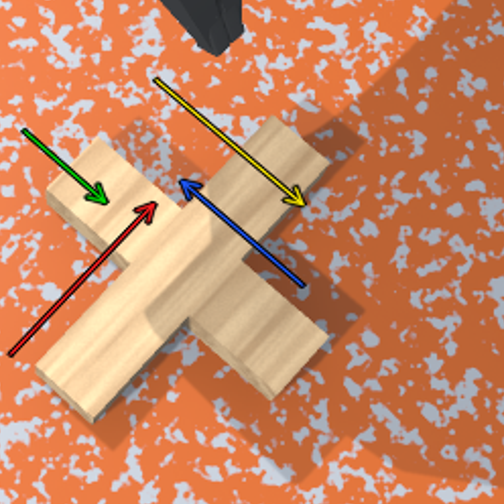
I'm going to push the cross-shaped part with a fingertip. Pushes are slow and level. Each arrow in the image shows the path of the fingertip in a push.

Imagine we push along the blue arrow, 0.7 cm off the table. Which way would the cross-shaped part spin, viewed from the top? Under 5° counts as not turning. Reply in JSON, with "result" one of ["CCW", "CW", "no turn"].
{"result": "CCW"}
